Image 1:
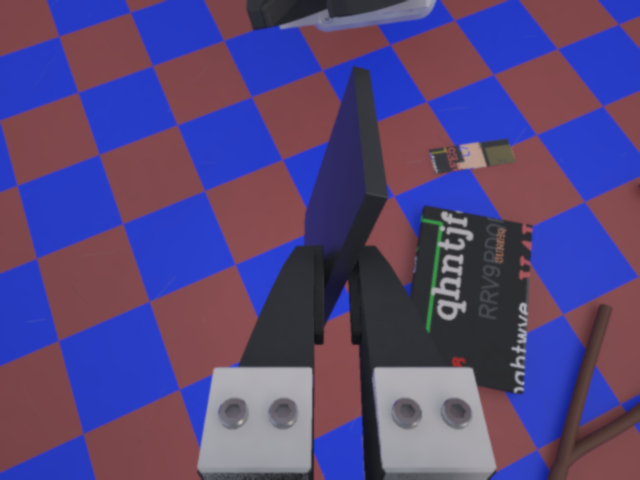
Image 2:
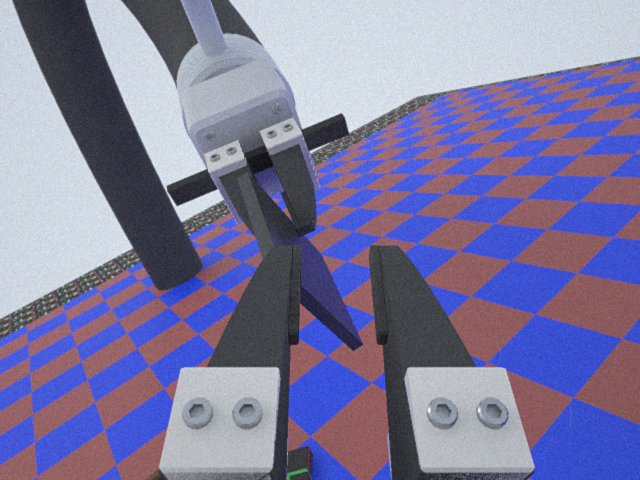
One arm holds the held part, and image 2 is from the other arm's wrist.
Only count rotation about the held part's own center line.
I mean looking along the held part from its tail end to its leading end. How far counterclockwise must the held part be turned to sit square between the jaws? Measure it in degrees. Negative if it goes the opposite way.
14
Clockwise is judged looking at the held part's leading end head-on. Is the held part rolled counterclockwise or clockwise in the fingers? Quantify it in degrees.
counterclockwise, 14 deg
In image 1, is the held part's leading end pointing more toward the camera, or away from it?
away
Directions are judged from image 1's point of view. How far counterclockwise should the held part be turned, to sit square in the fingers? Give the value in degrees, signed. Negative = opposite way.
14
